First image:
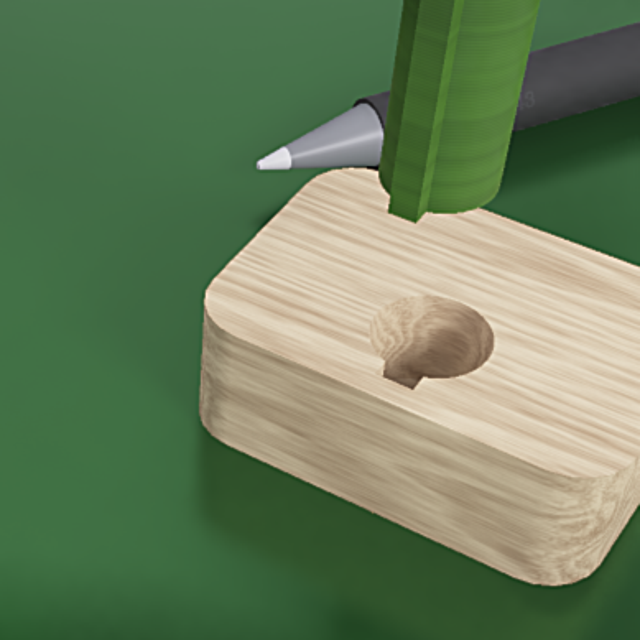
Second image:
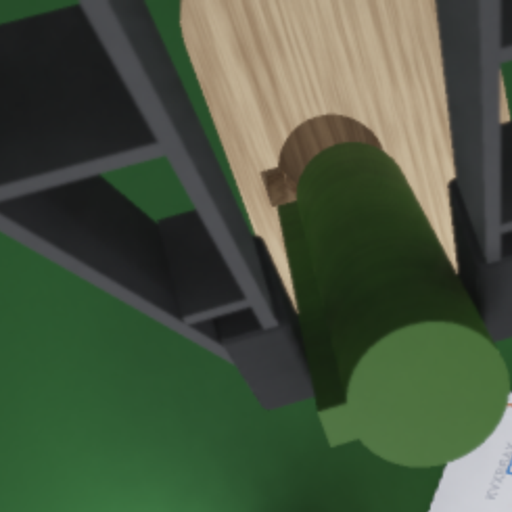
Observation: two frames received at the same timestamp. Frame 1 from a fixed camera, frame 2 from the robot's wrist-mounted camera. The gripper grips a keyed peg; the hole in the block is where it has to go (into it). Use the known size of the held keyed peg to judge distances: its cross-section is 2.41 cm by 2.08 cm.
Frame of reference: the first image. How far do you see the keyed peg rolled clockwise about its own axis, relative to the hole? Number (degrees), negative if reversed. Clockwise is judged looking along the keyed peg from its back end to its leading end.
0
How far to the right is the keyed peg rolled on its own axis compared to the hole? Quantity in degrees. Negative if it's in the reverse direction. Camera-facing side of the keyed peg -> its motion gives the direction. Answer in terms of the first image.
0
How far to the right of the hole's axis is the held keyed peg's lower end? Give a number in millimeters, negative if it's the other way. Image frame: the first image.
-4.0
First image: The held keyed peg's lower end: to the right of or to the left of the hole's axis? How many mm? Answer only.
4.0 mm left
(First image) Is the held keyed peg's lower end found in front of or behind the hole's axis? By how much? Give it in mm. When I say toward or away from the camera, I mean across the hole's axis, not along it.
2.9 mm behind
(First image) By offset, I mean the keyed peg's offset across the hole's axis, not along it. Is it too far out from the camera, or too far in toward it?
Too far out from the camera, 2.9 mm.
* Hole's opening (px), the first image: (431,336)
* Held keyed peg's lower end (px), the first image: (438,176)
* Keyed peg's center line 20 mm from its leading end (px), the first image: (457,74)
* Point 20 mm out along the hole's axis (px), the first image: (448,250)
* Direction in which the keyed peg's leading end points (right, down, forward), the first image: [0.03, 0.64, 0.77]
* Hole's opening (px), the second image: (333,170)
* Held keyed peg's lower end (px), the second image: (353,199)
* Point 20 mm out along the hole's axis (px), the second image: (345,202)
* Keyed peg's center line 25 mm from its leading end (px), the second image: (373,250)
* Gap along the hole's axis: 33.0 mm
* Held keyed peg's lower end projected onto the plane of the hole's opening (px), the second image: (333,147)
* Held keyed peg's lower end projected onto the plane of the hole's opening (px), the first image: (412,322)
